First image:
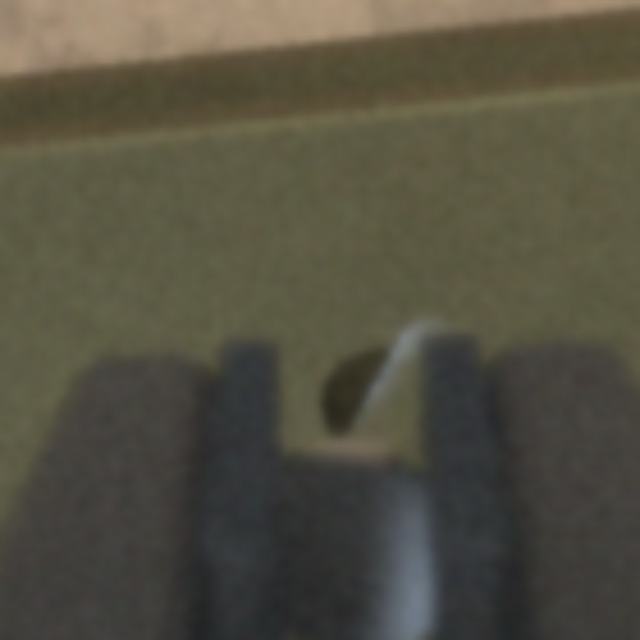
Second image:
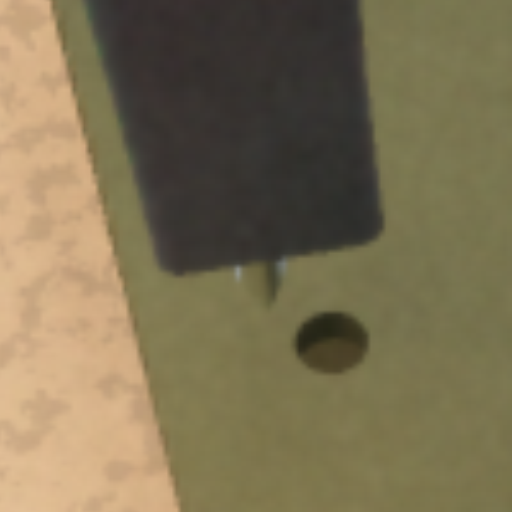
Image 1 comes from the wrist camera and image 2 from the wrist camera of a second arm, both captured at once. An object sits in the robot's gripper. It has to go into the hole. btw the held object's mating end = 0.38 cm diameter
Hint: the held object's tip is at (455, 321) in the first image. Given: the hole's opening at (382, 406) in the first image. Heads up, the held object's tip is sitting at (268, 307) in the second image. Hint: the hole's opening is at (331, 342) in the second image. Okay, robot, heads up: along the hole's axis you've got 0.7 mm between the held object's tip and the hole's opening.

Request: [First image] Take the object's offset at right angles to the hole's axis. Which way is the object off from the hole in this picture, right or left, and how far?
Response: Right, 3 mm
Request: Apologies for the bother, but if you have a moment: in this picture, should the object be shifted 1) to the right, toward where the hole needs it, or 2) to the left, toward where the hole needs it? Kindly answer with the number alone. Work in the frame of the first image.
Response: 2
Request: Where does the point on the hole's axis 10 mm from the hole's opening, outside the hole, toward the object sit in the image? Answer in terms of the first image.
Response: (364, 491)
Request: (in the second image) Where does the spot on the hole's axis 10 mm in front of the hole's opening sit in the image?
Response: (325, 268)
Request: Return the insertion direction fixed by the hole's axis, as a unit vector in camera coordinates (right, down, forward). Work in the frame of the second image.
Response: [0.01, 0.47, 0.89]
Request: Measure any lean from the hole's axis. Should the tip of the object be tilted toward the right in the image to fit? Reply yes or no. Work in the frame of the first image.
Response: no
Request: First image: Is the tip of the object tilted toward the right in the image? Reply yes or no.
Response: yes
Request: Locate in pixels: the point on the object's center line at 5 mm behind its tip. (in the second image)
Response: (261, 276)
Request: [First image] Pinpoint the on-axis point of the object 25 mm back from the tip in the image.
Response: (361, 518)
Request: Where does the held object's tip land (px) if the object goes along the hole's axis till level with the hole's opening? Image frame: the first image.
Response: (456, 316)
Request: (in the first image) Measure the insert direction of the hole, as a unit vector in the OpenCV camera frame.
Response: [0.10, -0.41, 0.91]
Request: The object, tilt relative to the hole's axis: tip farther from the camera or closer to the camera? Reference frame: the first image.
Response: farther
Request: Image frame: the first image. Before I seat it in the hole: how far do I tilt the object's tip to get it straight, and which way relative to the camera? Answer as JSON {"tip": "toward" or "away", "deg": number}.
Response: {"tip": "toward", "deg": 2}
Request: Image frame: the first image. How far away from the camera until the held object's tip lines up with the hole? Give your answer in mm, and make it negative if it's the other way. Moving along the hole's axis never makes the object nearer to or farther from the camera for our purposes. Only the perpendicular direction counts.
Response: 5
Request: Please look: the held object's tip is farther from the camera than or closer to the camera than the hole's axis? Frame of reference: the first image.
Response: closer
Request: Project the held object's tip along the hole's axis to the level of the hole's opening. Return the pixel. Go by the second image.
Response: (268, 312)
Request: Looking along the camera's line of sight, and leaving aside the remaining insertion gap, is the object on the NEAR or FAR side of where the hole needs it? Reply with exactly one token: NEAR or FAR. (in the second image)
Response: FAR
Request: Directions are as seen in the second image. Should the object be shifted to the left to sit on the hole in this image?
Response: No
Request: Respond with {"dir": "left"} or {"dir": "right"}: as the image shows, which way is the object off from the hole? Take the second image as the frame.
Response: {"dir": "left"}
